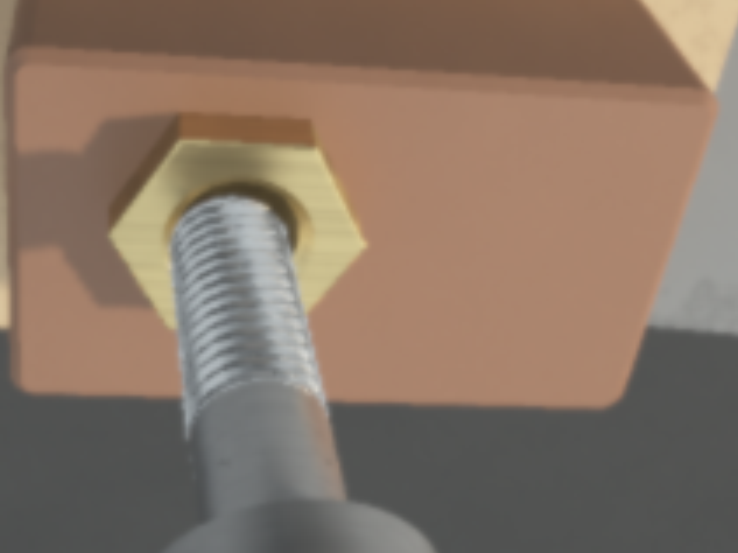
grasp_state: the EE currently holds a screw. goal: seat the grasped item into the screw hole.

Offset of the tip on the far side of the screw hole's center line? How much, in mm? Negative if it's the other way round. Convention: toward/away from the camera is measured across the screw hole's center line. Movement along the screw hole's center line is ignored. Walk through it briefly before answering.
Tip at (227, 244), screw hole at (238, 243)
Gap along the axis ≈ 8.4 mm
Pushed straight in, it lands at (224, 210)
Its miss has a component of 34.3 px to the near side
Scale that way ≈ 6.1 px/mm
Offset = 34.3 / 6.1 = 5.6 mm
Answer: -5.6

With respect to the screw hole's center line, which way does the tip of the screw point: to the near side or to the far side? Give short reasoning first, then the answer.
If it were straight, the screw would be seen about 34° from end-on
It's seen about 35° from end-on
Its tail end leans 35 - 34 = 1° to the far side, so its tip points to the near side
Answer: Near side
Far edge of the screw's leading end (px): (232, 287)
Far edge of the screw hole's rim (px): (243, 294)
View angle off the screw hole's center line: 34 degrees
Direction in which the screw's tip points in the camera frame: [-0.13, -0.62, 0.77]
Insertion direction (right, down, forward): [-0.09, -0.61, 0.79]
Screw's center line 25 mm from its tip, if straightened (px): (238, 362)
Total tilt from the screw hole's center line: 3 degrees
